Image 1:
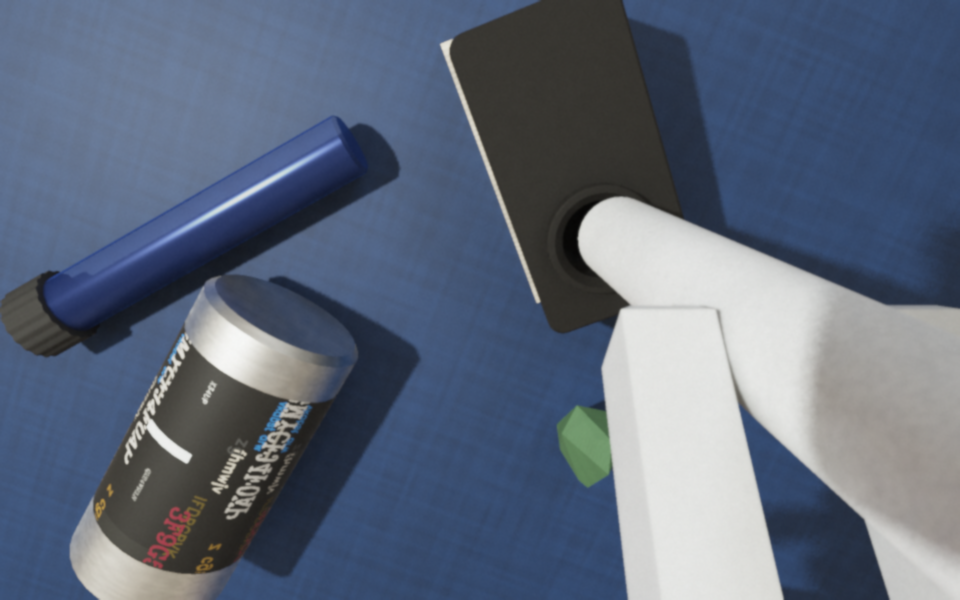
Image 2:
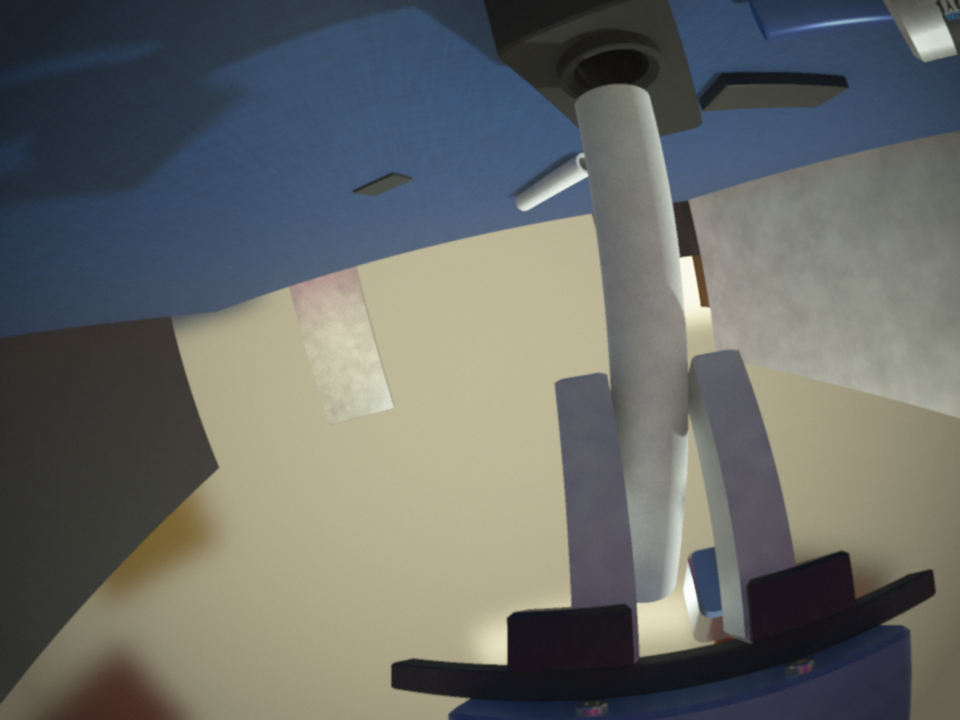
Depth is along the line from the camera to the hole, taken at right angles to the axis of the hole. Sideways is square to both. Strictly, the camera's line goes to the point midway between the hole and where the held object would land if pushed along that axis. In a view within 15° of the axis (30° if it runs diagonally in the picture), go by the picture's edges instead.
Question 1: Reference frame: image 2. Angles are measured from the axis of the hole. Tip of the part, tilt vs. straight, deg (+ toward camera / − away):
2°

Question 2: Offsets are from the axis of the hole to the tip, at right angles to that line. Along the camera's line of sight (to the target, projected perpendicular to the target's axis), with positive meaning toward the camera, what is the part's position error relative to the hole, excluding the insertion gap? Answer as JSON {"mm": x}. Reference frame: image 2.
{"mm": -1.9}

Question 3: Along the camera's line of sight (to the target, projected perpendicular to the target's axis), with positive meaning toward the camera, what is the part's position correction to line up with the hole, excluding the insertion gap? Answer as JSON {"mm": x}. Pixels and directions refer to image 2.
{"mm": 1.9}

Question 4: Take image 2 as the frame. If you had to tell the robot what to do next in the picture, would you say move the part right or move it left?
I'd say move it right.

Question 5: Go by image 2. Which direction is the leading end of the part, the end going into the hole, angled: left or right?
right

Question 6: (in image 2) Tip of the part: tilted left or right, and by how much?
Right by 4°
